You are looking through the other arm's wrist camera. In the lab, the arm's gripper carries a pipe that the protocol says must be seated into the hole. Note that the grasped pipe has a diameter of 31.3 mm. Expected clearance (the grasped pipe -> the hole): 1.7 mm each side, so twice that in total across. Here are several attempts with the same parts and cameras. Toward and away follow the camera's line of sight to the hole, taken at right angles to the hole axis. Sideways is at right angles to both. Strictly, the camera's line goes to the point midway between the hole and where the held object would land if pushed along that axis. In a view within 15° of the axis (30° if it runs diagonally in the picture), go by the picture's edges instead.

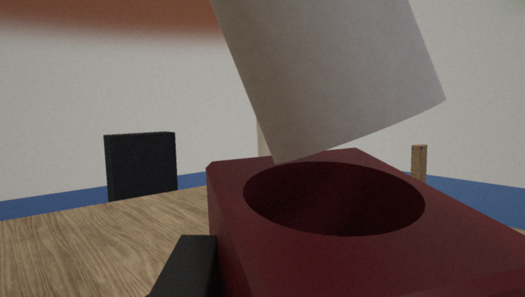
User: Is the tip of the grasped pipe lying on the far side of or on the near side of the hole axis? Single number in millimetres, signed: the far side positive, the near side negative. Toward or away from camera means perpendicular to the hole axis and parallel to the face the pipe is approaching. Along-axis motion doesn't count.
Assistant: -1.2

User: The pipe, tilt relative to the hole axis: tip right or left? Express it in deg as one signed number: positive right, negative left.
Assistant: 24
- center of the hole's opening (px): [329, 189]
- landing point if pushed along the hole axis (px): [349, 194]
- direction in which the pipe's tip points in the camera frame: [0.37, 0.93, 0.02]

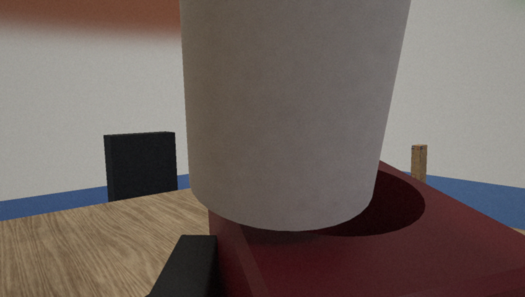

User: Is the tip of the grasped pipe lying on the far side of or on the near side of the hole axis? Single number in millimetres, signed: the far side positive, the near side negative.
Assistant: -8.0

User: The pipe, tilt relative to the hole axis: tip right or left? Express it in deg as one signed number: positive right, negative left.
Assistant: -4
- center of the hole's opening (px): [329, 189]
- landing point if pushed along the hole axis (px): [280, 205]
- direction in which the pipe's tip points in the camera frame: [-0.04, 0.91, 0.41]

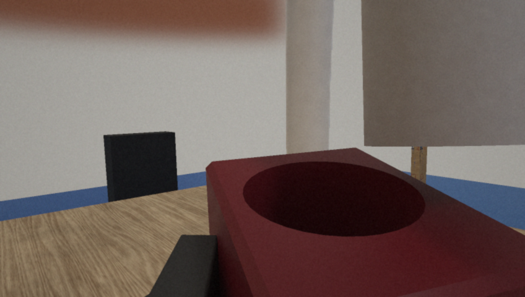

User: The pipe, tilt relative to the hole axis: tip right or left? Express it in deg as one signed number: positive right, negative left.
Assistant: 7
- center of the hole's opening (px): [329, 189]
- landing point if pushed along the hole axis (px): [444, 193]
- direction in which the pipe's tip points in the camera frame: [0.03, 1.00, 0.02]

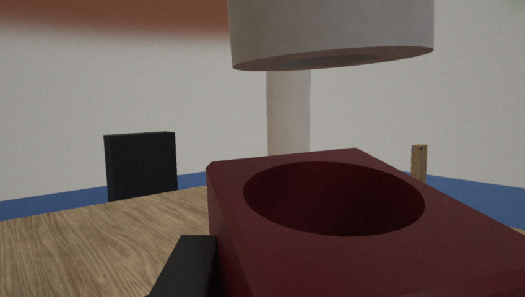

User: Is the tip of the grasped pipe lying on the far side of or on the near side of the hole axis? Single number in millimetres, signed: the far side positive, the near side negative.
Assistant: -5.1

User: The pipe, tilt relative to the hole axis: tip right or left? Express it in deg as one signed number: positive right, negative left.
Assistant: 5
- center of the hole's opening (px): [329, 189]
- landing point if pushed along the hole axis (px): [320, 200]
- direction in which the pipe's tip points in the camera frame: [0.07, 0.99, 0.15]
